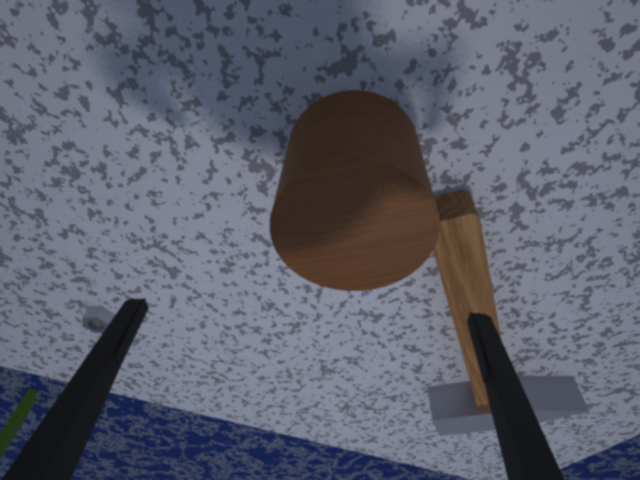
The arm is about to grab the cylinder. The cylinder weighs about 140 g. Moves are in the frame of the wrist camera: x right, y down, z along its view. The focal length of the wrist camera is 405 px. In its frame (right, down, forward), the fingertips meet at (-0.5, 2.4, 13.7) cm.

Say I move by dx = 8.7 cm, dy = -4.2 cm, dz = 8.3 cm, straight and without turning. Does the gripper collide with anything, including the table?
Yes

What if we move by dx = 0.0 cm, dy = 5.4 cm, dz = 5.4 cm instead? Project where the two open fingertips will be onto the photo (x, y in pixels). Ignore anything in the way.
(195, 398) and (425, 411)

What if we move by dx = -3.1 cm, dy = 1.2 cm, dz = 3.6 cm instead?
(112, 317) and (364, 328)

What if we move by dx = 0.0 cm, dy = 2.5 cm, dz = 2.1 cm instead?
(169, 357) and (448, 371)

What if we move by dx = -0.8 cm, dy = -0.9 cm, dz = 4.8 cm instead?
(173, 267) and (411, 277)
